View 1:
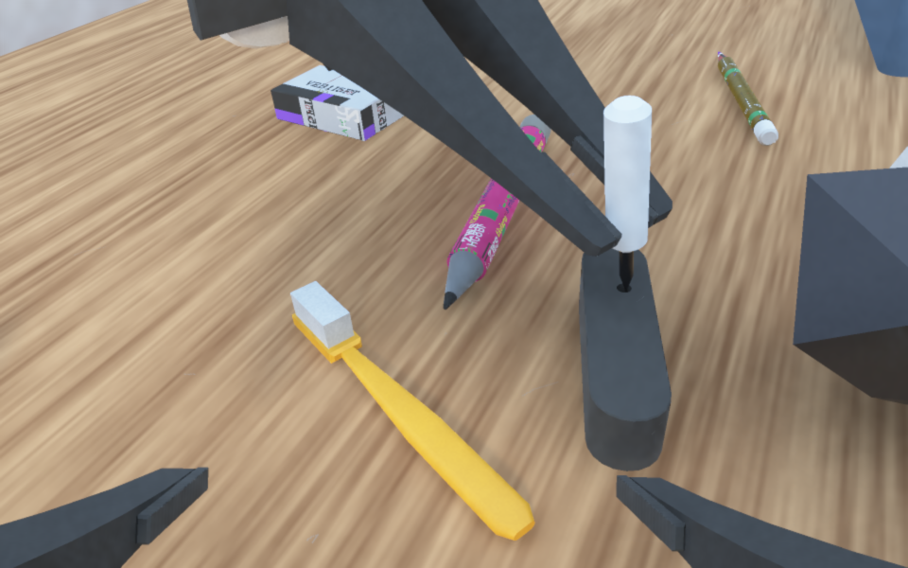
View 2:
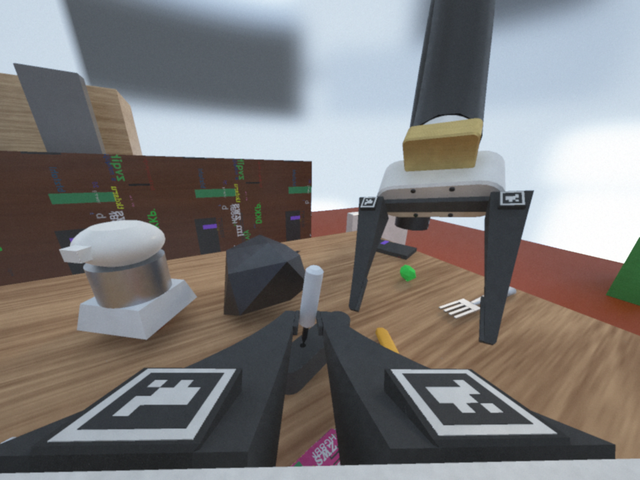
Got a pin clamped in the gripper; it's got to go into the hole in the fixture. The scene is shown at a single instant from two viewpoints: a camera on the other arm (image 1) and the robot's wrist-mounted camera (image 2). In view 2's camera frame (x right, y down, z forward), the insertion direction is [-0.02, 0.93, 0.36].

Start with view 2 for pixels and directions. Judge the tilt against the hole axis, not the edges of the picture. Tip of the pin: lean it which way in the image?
Right

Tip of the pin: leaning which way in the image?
Left

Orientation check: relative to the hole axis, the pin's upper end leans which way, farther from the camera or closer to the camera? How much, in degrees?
0°

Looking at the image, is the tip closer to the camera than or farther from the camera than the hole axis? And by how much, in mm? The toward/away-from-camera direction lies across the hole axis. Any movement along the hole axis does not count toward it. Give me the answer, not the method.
1 mm farther

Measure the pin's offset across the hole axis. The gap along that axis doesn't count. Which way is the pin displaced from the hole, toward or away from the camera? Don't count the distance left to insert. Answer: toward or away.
away
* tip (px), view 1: [626, 289]
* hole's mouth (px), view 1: [624, 288]
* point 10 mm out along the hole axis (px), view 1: [627, 259]
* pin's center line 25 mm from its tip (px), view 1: [626, 219]
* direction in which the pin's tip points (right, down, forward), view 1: [0.16, 0.73, 0.66]
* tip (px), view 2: [303, 344]
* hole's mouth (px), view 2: [302, 345]
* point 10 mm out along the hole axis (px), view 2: [302, 333]
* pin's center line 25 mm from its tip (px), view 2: [308, 313]
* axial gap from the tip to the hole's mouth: 0 mm
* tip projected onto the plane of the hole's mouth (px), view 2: [303, 344]
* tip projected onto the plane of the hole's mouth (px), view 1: [626, 290]
